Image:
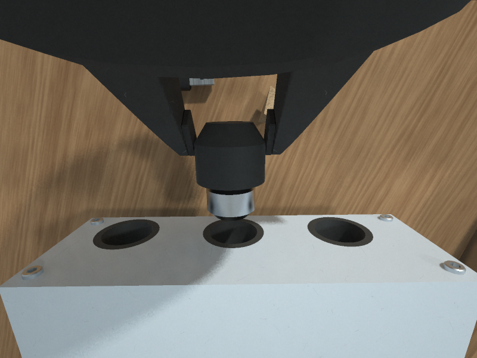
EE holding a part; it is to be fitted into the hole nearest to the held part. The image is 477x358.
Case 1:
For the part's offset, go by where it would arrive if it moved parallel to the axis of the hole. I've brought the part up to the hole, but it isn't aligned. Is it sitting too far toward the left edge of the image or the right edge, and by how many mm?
The left edge, 0.6 mm
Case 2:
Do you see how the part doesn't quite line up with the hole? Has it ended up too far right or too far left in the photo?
It's ended up too far left.
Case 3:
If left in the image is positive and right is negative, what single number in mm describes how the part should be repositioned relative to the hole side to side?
-0.6 mm
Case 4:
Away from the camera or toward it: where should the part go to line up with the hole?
Away from it
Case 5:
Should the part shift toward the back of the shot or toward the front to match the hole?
Toward the back
